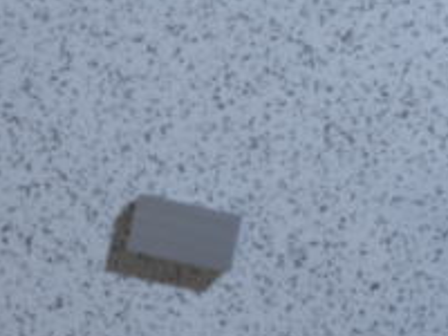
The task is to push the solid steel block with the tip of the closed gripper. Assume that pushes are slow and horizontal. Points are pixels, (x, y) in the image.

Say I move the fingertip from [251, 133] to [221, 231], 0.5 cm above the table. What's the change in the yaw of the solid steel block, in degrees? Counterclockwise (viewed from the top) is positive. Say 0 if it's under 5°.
-35
